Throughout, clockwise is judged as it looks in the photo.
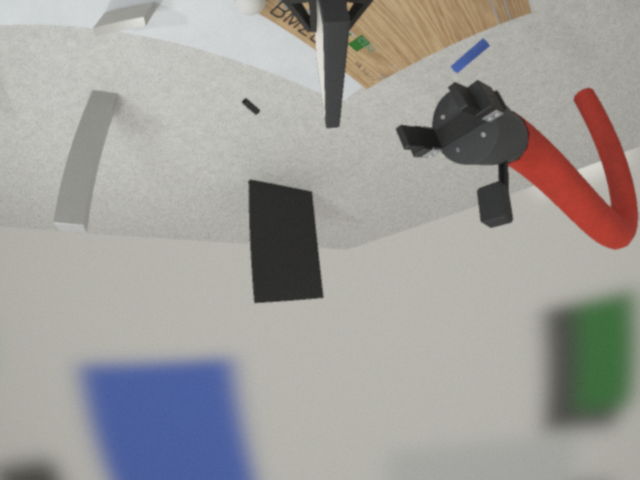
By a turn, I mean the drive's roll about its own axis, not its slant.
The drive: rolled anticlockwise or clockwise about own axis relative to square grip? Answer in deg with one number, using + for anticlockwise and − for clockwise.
7
